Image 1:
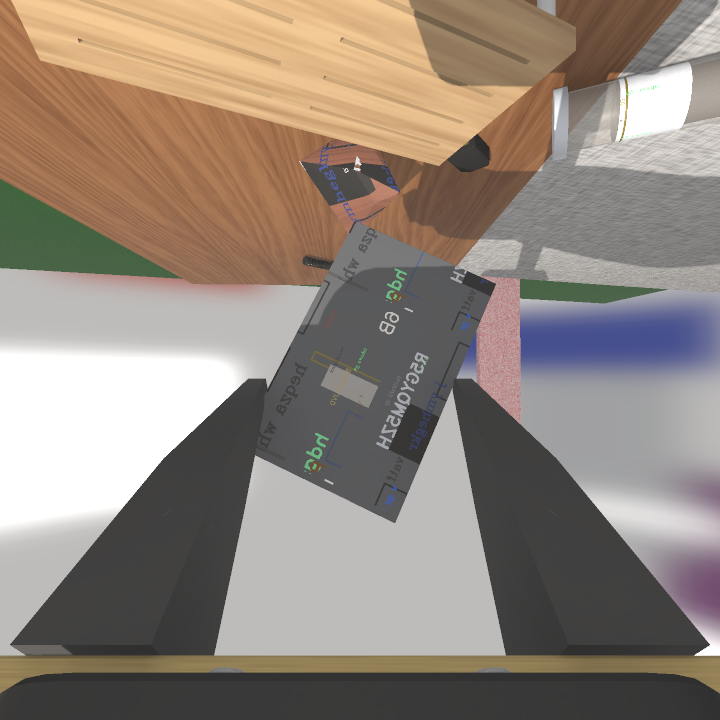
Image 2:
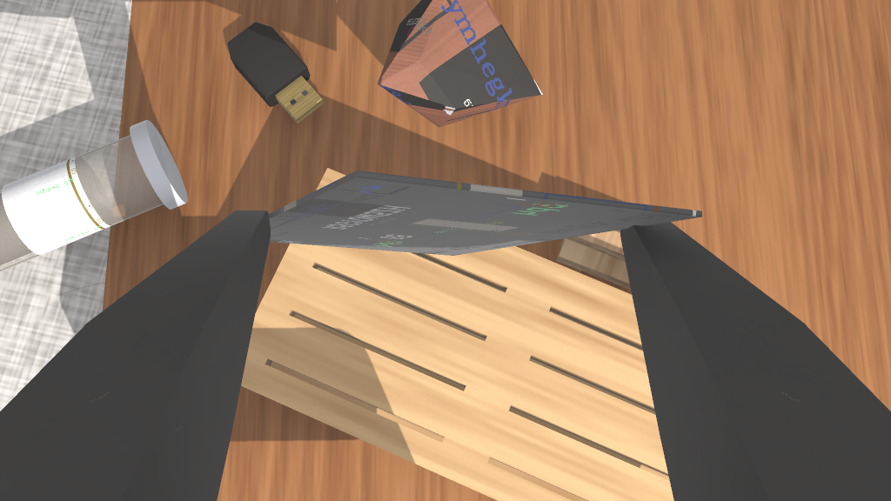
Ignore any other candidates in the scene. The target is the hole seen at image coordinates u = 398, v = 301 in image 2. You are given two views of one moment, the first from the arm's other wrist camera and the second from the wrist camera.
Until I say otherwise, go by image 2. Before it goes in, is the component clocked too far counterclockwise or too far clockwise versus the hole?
counterclockwise
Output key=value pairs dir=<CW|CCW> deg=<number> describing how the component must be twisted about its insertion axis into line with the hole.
dir=CW deg=23.3
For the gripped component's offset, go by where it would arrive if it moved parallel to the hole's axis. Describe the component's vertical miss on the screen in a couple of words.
Too far up
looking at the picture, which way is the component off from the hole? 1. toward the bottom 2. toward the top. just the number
2
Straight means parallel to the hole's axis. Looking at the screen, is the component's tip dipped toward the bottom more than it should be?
No
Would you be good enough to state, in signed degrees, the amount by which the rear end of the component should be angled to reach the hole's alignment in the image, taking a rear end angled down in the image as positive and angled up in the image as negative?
-8.4°
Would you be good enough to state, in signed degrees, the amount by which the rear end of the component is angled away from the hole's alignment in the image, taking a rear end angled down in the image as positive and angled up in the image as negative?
+8.4°
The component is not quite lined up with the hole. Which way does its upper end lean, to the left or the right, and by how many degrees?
To the right, 24.5°
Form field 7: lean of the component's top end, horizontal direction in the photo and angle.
Right, 24.5°
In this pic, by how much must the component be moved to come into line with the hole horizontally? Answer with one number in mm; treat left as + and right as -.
-9.6 mm
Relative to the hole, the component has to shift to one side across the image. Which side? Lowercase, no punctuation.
right
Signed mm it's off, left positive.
9.6 mm
